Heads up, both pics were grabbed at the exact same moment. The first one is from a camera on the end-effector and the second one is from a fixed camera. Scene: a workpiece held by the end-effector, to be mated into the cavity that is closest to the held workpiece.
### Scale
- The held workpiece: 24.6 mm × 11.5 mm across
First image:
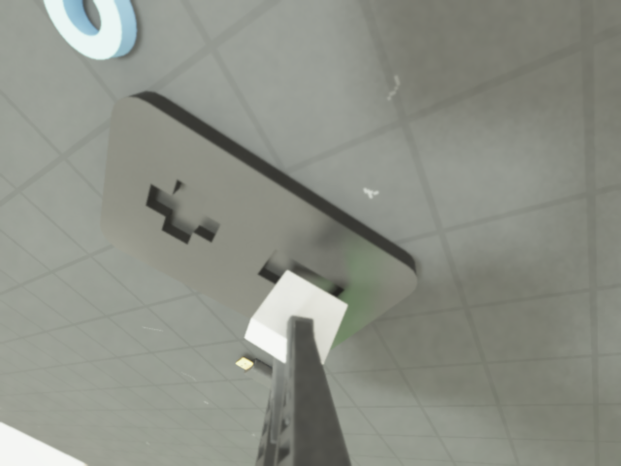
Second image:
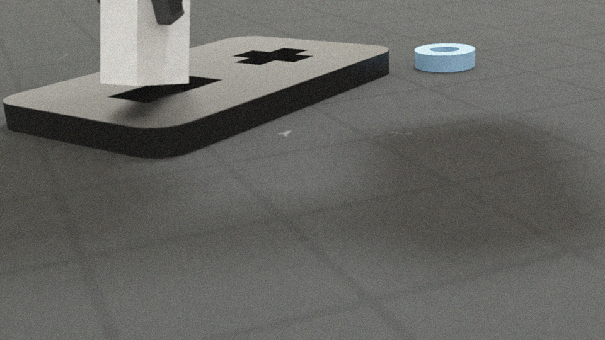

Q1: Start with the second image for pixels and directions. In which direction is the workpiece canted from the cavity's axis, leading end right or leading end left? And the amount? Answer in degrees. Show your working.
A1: Leading end at (146, 83)
20 mm back along its center line: (146, 8)
If it were straight, that would be at (137, 9)
The difference has a component of 9.2 px right
At about 3.8 px/mm, that's 9.2 / 3.8 = 2.4 mm
Its rear end leans asin(2.4 / 20) = 7° that way, so its leading end points left
Answer: 7° left
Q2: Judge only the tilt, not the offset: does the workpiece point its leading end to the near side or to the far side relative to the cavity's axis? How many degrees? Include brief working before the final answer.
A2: Leading end at (146, 83)
20 mm back along its center line: (146, 8)
If it were straight, that would be at (137, 9)
The difference has a component of 1.5 px to the far side
At about 0.49 px/mm, that's 1.5 / 0.49 = 3.1 mm
Its rear end leans asin(3.1 / 20) = 9° that way, so its leading end points to the near side
Answer: 9° to the near side
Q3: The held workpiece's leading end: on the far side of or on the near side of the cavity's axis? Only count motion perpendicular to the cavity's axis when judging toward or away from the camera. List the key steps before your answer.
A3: The second image: leading end at (146, 83), cavity at (166, 88)
The first image: leading end at (311, 296), cavity at (300, 281)
Let g be the gap along the axis, d the offset away from the second image's camera, and s the offset to the right in the second image
s ≈ -5.3 mm
In the second image it looks 1.8 mm out along the axis: 0.98 g + 0.22 d = 1.8
In the first image it looks 5.7 mm across the axis (right is positive): -0.87 d - 0.5 s = 5.7
Solving: g = 2.6 mm, d = -3.5 mm
Answer: Near side
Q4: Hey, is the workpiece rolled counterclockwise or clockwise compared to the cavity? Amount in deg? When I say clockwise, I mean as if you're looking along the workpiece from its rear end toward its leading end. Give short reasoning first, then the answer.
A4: Across its leading end, its midline runs from (128, 82) to (164, 84)
Matched to the cavity, that would run from (131, 82) to (161, 84)
So it's rolled about 12° counterclockwise
Answer: 12° counterclockwise
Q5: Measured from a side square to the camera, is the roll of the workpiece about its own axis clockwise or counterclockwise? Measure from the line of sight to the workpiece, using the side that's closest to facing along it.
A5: Clockwise
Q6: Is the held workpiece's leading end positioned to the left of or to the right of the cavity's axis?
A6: Left
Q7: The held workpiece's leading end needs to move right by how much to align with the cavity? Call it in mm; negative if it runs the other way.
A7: 5.3
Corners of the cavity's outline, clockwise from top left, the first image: (275, 249), (345, 289), (321, 310), (257, 274)
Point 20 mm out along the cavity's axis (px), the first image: (285, 327)
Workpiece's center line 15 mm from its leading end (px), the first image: (294, 327)
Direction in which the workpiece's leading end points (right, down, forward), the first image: [0.38, -0.50, 0.78]
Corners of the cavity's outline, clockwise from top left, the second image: (106, 96), (182, 74), (223, 79), (148, 103)
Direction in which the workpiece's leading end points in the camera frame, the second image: [-0.04, 0.99, 0.15]
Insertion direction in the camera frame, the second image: [0.05, 0.94, 0.33]
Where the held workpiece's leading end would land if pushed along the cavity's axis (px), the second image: (147, 92)
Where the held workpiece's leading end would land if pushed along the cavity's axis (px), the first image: (313, 291)
